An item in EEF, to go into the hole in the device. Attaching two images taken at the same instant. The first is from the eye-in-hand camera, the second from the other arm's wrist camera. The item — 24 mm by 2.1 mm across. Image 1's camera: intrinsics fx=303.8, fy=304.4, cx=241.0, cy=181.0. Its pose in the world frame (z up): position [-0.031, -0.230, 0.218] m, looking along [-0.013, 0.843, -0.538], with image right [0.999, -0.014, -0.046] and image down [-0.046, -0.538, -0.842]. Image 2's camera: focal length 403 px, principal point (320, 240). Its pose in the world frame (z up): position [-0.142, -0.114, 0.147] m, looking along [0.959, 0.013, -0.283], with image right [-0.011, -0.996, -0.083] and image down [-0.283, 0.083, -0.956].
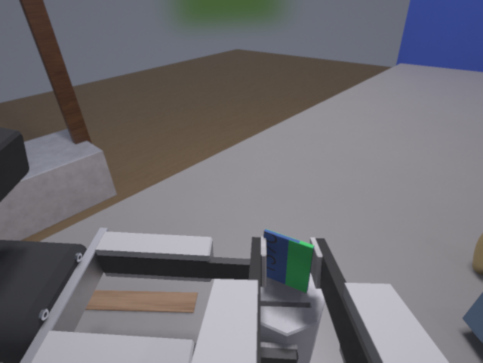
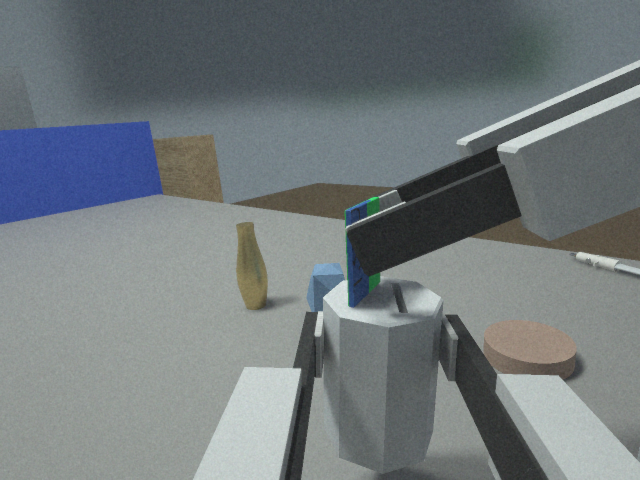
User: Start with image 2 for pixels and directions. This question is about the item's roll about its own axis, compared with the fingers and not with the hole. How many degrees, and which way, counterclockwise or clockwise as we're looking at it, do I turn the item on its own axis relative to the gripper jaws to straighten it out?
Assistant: 25 degrees counterclockwise
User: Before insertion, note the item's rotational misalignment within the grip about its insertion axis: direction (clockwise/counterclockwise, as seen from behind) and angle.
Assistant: Clockwise, 25°
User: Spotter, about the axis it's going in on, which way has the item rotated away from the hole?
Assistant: Clockwise
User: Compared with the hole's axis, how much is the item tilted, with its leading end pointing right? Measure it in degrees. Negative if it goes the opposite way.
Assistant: 3
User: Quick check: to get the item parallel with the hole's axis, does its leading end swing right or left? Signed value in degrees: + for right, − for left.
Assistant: -3
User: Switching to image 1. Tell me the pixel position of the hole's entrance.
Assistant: (285, 303)
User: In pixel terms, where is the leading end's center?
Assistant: (284, 282)
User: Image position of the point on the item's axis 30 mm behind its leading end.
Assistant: (288, 241)
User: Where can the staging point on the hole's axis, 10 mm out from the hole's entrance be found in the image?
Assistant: (286, 291)
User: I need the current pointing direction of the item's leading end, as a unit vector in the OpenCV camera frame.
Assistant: [0.03, 0.83, 0.56]
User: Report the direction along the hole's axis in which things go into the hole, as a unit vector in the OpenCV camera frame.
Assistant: [0.03, 0.80, 0.60]
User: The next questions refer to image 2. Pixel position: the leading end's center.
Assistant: (365, 293)
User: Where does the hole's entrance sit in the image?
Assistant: (399, 296)
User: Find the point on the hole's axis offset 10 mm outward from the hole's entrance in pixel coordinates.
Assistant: (400, 269)
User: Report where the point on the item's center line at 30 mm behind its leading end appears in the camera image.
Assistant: (363, 209)
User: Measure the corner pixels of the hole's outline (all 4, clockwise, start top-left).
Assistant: (391, 283), (398, 283), (408, 312), (399, 312)
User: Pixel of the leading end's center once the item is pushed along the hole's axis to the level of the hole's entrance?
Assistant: (365, 295)
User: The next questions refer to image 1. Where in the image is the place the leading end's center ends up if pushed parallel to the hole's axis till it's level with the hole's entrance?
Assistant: (284, 283)
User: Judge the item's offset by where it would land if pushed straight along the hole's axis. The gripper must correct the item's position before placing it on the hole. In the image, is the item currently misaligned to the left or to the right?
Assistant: To the left
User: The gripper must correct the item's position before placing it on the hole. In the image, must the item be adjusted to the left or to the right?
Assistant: To the right
